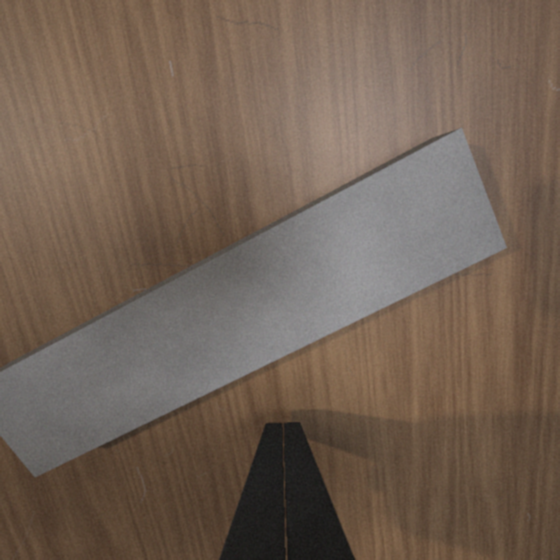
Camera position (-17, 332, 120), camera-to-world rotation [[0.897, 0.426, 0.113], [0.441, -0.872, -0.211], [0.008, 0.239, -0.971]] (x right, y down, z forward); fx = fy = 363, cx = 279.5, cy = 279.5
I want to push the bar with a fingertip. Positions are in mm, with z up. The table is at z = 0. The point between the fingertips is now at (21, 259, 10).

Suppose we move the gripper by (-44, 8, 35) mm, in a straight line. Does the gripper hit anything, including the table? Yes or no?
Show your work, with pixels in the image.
Path of the gripper's tip: (283, 432) to (136, 432)
Height above the table: 10 mm to 45 mm
Nothing is in the way.
Answer: No
